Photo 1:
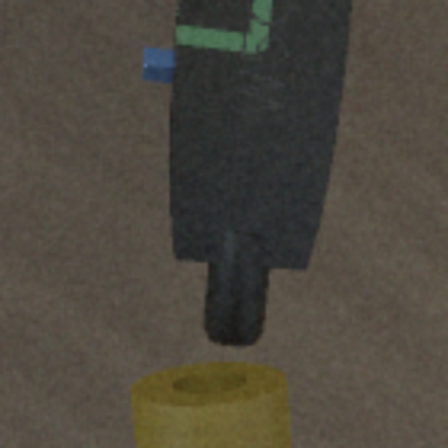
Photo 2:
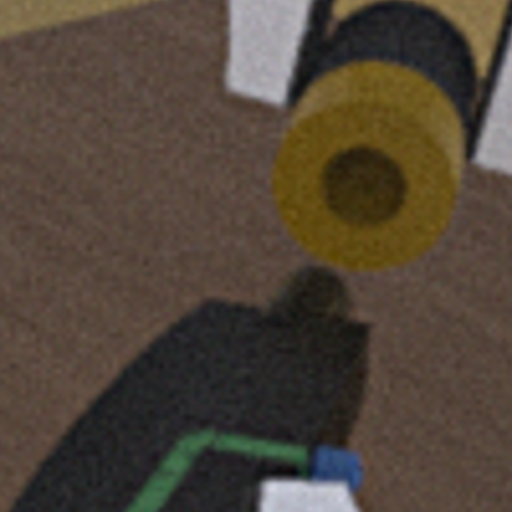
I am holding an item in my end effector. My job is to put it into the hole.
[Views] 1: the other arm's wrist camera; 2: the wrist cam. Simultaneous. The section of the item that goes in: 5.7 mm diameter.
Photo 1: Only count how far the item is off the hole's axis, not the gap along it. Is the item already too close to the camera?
No

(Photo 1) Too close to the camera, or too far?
Too far.

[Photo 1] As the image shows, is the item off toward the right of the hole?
Yes

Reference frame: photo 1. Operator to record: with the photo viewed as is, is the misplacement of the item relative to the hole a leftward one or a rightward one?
Rightward

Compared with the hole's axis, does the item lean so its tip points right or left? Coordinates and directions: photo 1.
Left

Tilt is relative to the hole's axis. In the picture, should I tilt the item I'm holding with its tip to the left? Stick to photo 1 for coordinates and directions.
No

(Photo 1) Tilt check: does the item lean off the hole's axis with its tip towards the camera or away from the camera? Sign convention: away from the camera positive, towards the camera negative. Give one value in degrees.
-1

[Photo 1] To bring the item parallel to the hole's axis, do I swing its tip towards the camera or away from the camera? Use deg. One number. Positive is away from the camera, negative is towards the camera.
1
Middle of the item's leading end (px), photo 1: (232, 340)
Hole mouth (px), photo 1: (209, 382)
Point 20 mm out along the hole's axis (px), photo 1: (190, 152)
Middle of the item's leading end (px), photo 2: (320, 293)
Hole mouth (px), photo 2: (363, 187)
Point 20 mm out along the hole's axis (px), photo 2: (326, 306)
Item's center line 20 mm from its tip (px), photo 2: (229, 418)
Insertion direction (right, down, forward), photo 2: [0.12, -0.39, 0.91]
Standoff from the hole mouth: 0.0015 m
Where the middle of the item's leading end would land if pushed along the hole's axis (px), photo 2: (323, 284)
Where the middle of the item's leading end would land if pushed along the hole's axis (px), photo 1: (233, 356)
